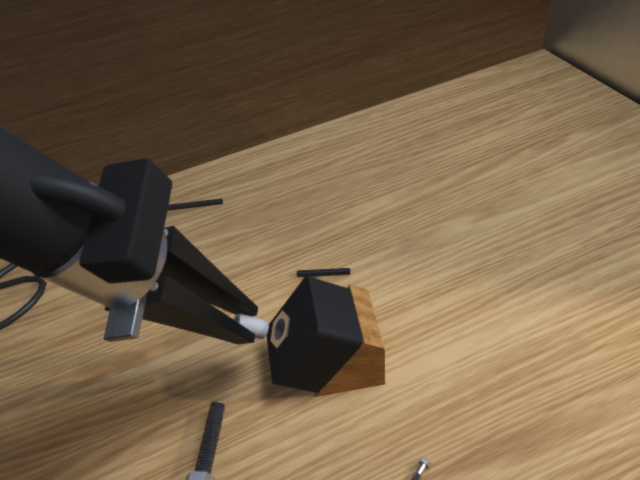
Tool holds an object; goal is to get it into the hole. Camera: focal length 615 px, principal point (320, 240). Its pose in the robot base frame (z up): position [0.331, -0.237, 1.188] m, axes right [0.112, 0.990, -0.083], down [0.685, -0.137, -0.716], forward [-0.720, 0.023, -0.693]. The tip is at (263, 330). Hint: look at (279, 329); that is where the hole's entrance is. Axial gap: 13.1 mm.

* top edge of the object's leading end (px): (266, 320)
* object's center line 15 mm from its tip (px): (245, 325)
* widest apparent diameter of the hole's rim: 22 px
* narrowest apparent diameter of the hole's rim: 9 px
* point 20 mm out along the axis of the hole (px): (255, 323)
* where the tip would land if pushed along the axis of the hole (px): (279, 333)
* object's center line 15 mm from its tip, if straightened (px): (245, 325)

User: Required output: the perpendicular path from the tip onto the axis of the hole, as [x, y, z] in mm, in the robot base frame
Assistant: [-3.4, 0.7, 1.1]

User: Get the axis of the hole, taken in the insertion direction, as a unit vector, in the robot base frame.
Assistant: [-0.03, 0.81, -0.58]
